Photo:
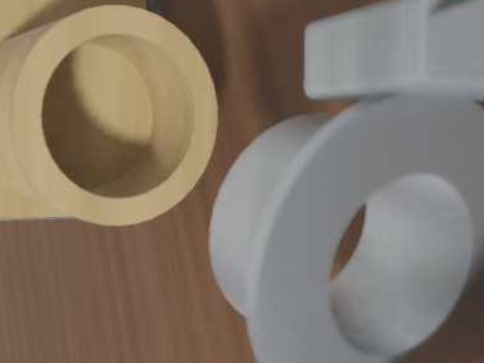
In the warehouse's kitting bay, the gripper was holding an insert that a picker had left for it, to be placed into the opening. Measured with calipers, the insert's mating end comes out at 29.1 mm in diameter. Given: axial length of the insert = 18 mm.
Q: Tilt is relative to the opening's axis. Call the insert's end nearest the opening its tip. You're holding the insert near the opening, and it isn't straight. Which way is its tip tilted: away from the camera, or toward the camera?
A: toward

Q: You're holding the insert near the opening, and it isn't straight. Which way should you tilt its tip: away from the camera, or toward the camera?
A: away
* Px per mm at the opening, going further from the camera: 5.2
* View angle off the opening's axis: 21°
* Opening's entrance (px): [121, 117]

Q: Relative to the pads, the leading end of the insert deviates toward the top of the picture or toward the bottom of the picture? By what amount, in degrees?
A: Up, 11°

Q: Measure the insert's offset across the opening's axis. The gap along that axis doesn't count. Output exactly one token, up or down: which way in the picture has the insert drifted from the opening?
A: down

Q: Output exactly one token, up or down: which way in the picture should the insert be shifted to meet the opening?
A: up
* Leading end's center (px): [304, 223]
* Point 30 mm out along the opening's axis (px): [199, 119]

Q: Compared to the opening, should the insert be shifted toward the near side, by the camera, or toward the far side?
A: Toward the near side, 11 mm.

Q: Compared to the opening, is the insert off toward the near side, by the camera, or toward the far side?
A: Toward the far side, 11 mm.
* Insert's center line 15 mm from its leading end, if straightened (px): [383, 241]
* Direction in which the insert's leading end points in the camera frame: [-0.45, -0.24, 0.86]

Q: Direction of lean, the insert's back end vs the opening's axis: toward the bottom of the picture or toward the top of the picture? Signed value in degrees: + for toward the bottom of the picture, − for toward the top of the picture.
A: 8

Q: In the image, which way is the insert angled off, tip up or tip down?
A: Tip up
